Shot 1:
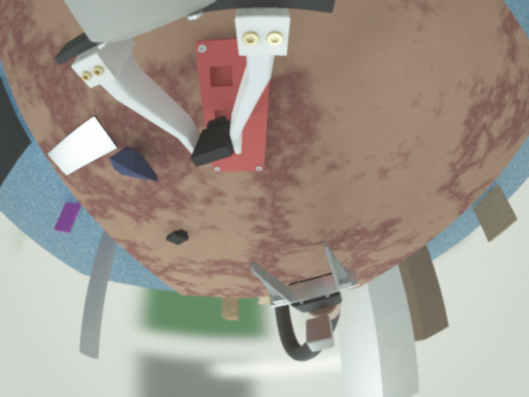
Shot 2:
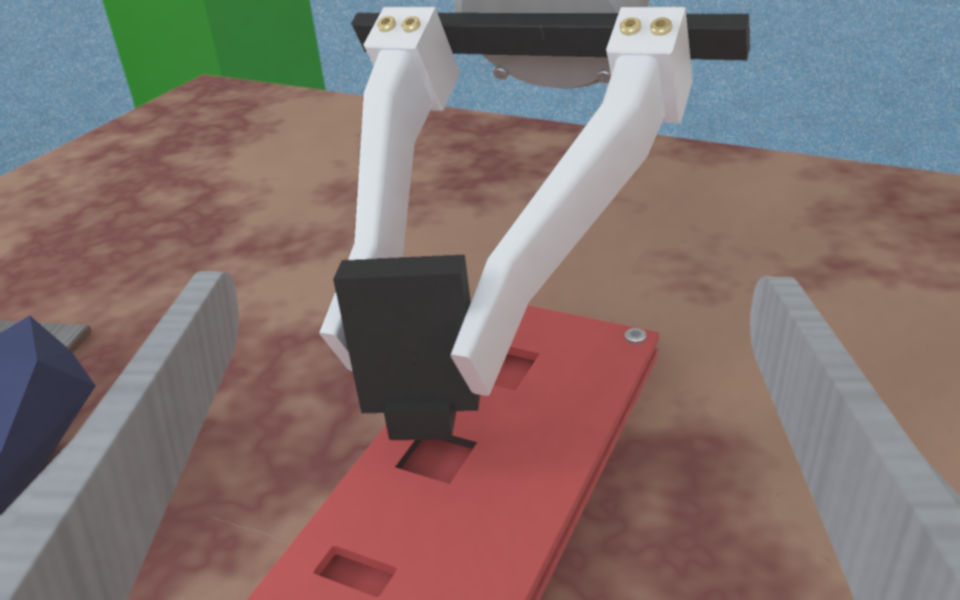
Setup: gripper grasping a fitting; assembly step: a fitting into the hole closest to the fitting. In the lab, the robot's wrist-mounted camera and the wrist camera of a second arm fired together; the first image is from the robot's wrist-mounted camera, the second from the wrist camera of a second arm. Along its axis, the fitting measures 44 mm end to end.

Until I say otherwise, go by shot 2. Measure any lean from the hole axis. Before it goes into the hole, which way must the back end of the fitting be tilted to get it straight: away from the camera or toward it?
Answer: The back end must be tilted 3.3° toward the camera.

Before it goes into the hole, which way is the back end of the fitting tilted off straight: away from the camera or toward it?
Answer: The back end is tilted 3.3° away from the camera.

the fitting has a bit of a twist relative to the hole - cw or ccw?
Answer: ccw

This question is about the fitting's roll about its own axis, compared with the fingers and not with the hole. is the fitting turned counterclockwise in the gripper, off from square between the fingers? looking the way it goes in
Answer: yes

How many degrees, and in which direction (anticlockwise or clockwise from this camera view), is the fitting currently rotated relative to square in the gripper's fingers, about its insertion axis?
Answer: 18.2°, anticlockwise

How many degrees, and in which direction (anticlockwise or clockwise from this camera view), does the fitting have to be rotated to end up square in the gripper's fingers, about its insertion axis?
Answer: 18.2°, clockwise

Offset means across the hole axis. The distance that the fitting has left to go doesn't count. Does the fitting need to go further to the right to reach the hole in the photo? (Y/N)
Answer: Y

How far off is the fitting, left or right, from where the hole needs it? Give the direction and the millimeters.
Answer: 1.6 mm left
